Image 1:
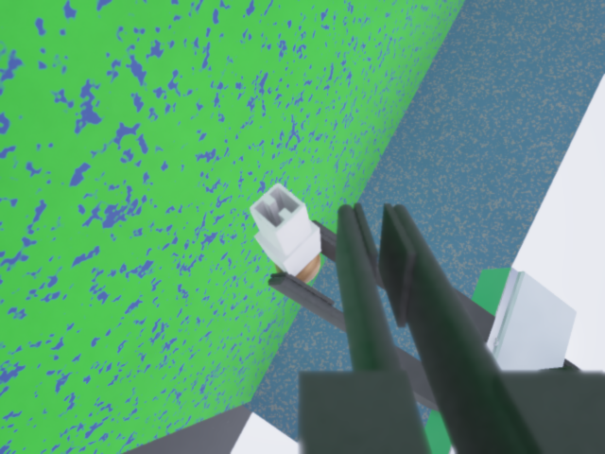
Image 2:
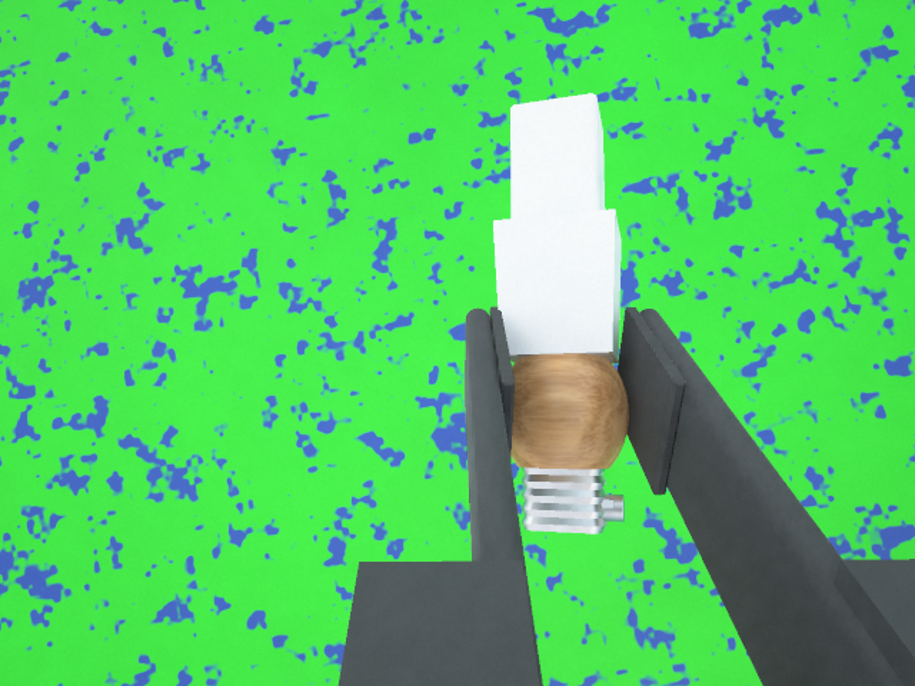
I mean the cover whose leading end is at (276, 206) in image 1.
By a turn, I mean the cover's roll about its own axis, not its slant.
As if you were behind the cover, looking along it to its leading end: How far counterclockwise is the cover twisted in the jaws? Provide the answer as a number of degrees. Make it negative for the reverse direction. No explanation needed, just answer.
+18.1
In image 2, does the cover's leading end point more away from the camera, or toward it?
Away
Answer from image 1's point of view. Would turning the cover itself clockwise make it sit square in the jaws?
No
